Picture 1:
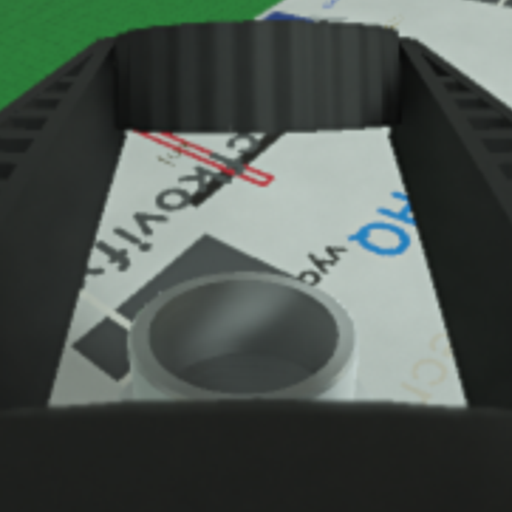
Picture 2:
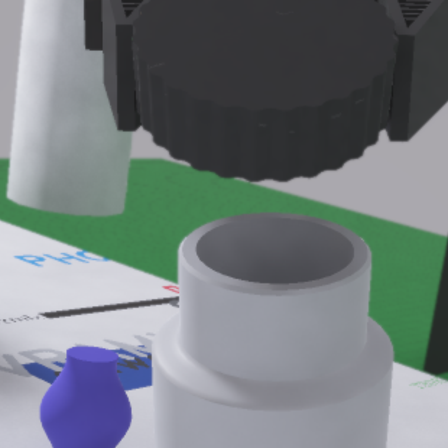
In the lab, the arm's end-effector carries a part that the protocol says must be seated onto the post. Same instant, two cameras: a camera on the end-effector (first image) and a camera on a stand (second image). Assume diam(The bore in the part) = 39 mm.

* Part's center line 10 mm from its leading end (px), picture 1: (257, 62)
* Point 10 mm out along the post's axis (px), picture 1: (242, 280)
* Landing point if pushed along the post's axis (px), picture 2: (260, 269)
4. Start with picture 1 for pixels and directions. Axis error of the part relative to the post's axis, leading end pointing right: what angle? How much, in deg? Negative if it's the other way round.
1
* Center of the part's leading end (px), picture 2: (263, 101)
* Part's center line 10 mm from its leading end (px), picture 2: (264, 52)
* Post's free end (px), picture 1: (243, 330)
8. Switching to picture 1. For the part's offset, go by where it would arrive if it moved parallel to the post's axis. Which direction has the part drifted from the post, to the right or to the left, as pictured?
It has drifted to the right.
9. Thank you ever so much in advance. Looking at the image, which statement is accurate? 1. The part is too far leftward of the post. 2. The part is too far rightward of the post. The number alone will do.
2
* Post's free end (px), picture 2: (275, 248)
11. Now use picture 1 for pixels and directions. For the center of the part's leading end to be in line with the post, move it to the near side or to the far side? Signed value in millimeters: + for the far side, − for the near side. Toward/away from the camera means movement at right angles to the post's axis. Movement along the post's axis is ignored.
-9.4
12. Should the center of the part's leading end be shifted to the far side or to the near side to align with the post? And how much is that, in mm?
9.4 mm to the near side
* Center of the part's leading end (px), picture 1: (258, 126)
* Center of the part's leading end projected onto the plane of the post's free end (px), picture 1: (257, 298)
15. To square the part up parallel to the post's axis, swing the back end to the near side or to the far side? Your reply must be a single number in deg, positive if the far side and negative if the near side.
-18
